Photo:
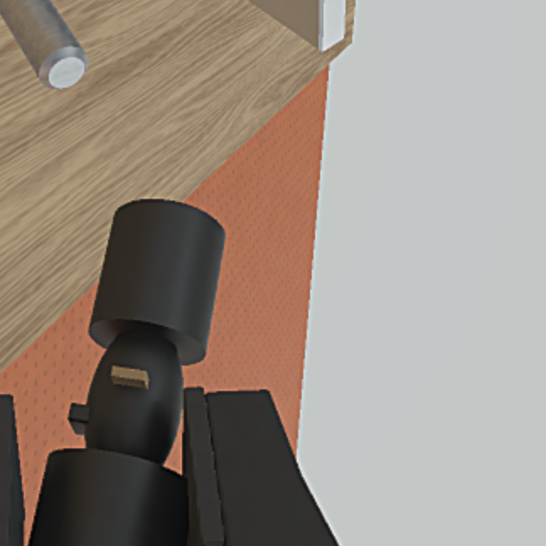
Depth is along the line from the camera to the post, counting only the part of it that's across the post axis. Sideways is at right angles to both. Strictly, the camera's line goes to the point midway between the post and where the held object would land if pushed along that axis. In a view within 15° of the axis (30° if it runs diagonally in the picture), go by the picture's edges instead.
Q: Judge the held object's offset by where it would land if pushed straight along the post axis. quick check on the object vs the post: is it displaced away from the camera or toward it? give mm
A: toward the camera, 1 mm
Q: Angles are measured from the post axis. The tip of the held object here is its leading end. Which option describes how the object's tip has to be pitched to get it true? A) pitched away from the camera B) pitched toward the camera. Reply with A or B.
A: A
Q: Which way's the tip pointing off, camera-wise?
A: Toward the camera.
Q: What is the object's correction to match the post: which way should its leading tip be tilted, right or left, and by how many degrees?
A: Left, 39 degrees
